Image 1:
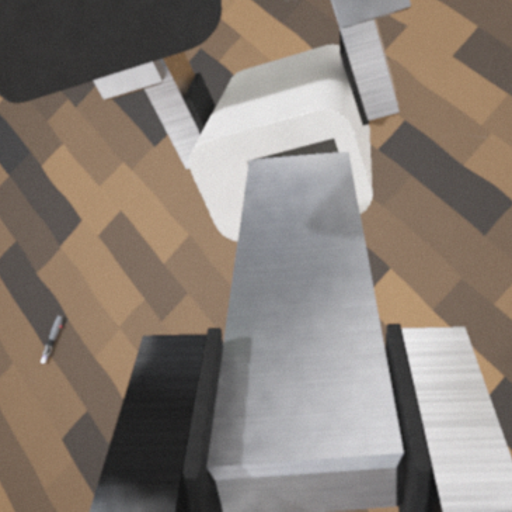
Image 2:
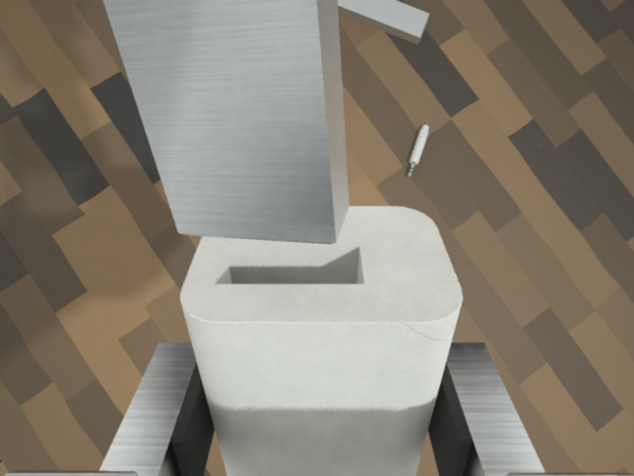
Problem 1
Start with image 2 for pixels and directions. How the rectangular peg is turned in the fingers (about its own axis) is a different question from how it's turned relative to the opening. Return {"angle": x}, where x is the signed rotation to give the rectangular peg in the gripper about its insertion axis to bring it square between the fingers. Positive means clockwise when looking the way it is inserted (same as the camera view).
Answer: {"angle": 4}
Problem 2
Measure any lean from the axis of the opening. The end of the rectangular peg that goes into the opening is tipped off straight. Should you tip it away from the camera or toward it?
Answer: away
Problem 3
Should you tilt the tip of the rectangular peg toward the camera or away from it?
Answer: away
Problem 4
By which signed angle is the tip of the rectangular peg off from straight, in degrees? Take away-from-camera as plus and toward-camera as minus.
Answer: -3°
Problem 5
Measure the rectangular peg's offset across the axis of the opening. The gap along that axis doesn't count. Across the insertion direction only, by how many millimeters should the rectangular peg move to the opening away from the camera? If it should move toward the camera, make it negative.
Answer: +2.9 mm
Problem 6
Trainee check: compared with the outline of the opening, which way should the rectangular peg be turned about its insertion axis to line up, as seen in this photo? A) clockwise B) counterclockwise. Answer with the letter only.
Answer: B
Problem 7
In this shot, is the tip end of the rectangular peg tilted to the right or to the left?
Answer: It's tilted to the right.
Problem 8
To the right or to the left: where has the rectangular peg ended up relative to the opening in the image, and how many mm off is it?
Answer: To the left, 3.9 mm
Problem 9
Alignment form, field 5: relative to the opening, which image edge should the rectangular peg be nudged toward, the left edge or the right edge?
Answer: Right edge
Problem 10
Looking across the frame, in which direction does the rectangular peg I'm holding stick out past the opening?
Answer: To the left.
